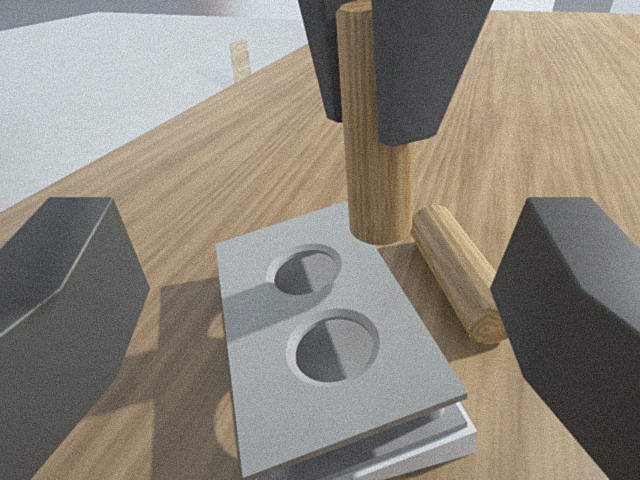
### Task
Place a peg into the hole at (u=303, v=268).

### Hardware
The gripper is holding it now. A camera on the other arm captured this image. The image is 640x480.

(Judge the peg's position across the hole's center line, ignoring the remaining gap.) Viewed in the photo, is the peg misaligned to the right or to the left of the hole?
Right
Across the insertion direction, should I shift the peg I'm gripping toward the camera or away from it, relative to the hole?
I should shift it away from the camera.
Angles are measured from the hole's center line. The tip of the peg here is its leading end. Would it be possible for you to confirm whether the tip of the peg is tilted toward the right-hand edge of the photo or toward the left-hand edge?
It is tilted toward the left-hand edge.
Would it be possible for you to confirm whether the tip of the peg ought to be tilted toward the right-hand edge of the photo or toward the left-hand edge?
It ought to be tilted toward the right-hand edge.
